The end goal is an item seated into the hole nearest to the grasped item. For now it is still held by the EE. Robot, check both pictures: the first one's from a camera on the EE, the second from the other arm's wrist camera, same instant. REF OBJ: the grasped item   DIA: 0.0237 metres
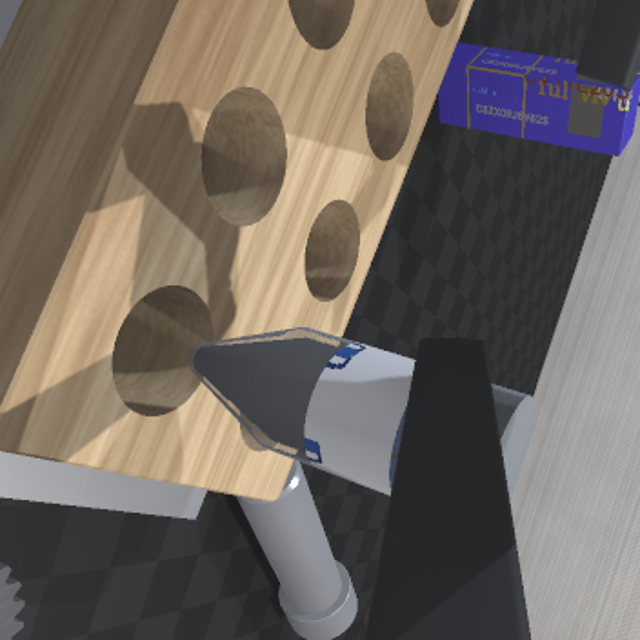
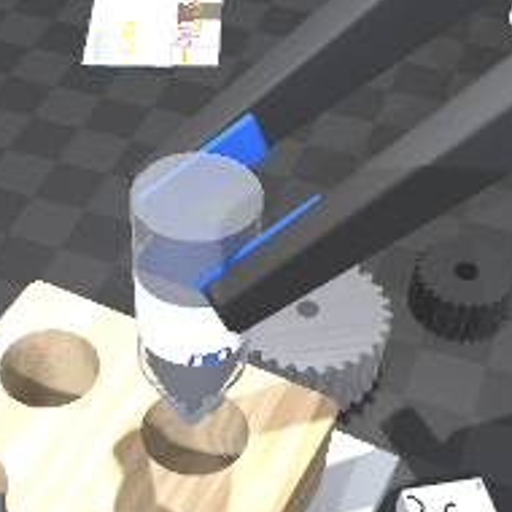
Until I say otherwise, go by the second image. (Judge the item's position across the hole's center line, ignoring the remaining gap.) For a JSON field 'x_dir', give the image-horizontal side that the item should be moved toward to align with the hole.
right

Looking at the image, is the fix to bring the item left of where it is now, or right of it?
The fix is to bring it right.

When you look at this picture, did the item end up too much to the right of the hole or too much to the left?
left
